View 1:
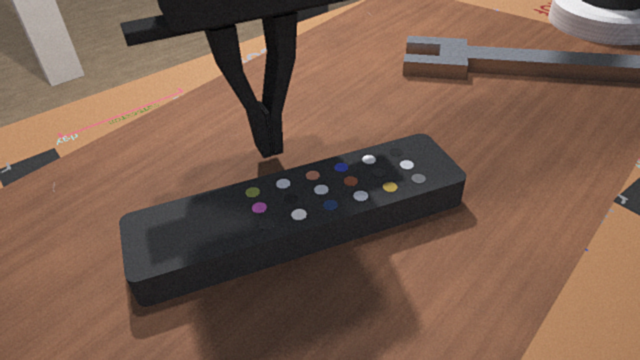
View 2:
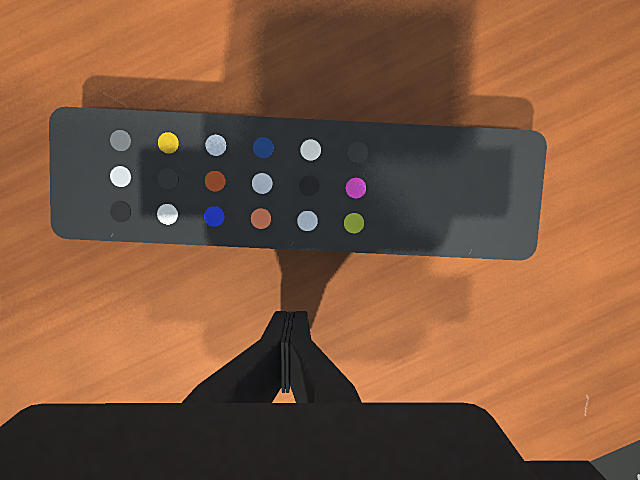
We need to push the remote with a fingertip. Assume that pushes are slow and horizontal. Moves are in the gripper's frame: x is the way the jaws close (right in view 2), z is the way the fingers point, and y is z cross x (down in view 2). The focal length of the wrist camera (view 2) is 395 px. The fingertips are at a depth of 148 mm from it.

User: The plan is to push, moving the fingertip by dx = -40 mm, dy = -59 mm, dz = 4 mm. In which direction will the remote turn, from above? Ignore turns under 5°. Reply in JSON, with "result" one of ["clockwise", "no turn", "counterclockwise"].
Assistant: {"result": "clockwise"}

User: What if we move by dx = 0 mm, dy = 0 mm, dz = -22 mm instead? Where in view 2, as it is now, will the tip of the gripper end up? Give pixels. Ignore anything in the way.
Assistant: [286, 360]

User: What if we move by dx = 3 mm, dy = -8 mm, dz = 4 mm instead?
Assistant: [300, 308]

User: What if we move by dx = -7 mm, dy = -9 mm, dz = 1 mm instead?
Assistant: [273, 309]
